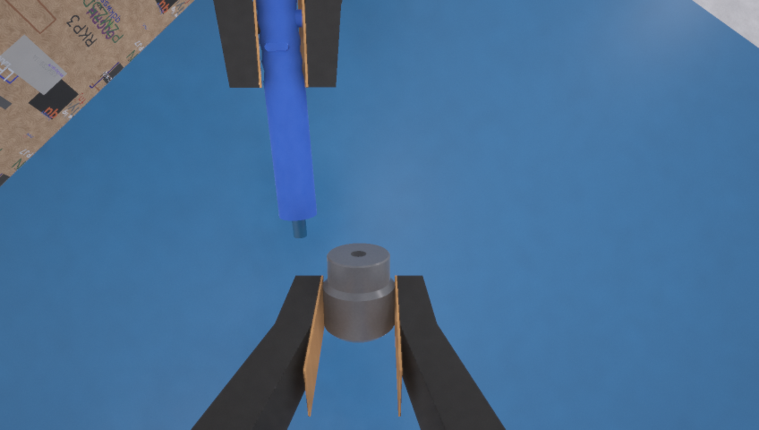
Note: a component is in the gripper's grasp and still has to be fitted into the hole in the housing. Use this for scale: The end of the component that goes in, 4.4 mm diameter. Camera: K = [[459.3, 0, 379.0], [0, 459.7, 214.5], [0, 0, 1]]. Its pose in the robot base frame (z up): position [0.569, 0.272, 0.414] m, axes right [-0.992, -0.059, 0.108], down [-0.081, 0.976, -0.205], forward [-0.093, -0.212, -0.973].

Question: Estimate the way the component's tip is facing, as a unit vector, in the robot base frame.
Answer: [-0.15, 0.86, -0.49]
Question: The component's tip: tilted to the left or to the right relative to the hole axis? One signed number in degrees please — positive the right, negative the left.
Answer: +3
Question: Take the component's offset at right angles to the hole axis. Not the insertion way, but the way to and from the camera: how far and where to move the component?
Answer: 15 mm closer to the camera
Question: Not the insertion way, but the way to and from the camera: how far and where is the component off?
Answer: 15 mm too far from the camera
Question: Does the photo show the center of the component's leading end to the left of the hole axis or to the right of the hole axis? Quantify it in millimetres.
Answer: left, 17 mm
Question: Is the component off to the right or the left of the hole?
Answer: It's off to the left.
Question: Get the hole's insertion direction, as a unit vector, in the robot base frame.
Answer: [-0.10, 0.87, -0.48]
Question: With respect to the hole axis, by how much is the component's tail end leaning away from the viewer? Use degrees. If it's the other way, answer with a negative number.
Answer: 0
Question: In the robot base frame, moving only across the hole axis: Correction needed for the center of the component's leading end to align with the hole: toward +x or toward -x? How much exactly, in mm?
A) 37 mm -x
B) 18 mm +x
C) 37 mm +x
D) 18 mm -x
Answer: D
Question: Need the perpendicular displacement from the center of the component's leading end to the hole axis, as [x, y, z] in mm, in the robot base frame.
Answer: [-18.2, 5.1, 13.1]
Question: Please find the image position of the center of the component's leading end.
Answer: [300, 236]
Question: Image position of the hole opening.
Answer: [358, 253]
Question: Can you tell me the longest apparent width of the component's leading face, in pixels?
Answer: 14 px
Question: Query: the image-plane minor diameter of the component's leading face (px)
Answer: 5 px
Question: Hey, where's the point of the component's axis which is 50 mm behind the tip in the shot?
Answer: [283, 72]
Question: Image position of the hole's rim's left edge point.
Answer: [350, 254]
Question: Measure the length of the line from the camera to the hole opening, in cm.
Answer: 13.6 cm
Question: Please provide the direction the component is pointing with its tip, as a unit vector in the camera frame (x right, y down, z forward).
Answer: [0.04, 0.95, 0.31]
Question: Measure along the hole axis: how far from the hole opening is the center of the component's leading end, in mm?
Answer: 1 mm
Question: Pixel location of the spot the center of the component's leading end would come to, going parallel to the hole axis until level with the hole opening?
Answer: [300, 238]
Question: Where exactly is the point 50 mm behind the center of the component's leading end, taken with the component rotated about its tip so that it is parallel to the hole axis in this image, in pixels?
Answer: [291, 72]
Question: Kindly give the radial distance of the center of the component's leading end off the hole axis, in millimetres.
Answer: 23 mm
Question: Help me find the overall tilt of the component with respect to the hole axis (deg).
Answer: 3 degrees
